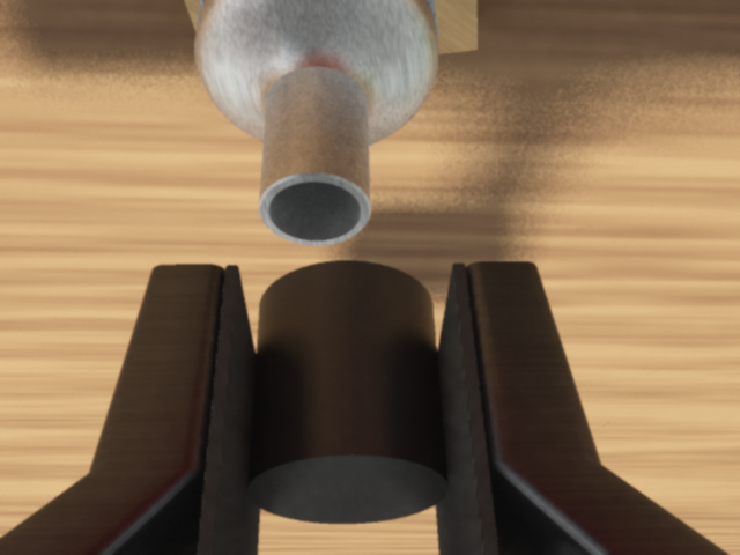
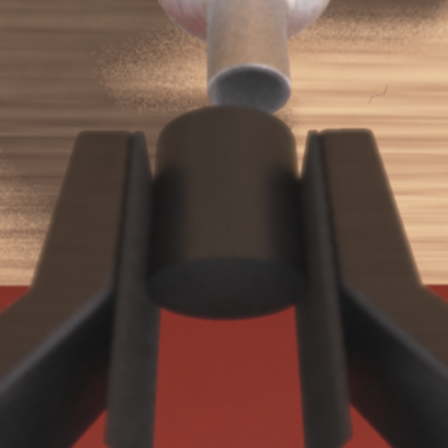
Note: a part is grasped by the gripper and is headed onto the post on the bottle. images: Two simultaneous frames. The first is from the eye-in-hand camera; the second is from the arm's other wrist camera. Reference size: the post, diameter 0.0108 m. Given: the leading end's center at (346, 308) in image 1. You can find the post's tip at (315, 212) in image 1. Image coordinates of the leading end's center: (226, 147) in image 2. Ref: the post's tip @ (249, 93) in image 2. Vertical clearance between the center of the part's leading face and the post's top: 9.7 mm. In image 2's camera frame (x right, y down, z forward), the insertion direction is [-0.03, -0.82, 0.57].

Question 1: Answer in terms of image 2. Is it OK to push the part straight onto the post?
Not yet. Shift the part 2.9 mm to the right and 2.2 mm away from the viewer. Then push it straight on.
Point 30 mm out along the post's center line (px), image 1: (309, 521)
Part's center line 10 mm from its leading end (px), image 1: (347, 408)
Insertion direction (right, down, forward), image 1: [-0.03, -0.82, 0.57]
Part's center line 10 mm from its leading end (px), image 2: (227, 224)
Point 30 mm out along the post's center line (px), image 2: (258, 328)
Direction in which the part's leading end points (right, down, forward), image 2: [-0.03, -0.81, 0.58]
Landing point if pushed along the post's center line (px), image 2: (225, 83)
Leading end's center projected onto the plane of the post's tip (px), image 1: (345, 226)
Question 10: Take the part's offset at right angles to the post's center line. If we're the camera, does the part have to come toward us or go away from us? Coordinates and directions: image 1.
toward us
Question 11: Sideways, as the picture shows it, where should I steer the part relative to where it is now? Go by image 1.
Further left
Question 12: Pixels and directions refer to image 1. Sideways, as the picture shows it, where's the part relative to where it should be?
Too far right
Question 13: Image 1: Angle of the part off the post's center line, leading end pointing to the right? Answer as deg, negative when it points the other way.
-0.1
